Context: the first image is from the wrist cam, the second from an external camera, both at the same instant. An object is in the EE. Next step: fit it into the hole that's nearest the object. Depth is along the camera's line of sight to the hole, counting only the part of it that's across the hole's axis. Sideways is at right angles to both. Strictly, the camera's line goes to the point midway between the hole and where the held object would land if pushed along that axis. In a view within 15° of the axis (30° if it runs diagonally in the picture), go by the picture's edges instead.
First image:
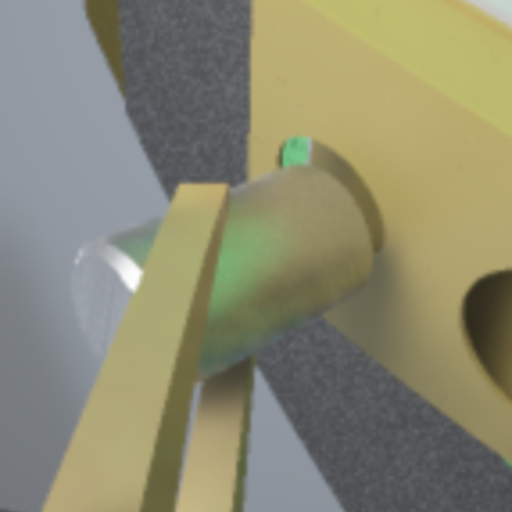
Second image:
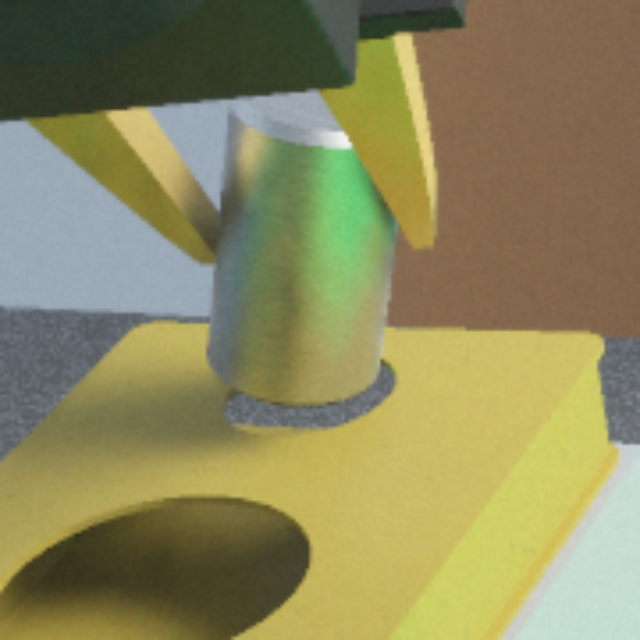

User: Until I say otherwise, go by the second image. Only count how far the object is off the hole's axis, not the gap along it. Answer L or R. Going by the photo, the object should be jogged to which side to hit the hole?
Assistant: R

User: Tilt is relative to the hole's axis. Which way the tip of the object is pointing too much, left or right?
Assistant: It points too much to the left.

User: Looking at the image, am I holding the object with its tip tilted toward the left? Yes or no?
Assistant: Yes

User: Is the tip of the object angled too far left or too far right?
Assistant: Too far left

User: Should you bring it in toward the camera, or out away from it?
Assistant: Out away from it

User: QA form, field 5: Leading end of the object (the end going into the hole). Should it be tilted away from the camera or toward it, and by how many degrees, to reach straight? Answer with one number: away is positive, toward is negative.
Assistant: -6°

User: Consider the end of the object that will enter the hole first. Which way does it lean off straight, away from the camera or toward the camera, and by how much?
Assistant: Away from the camera, 6°
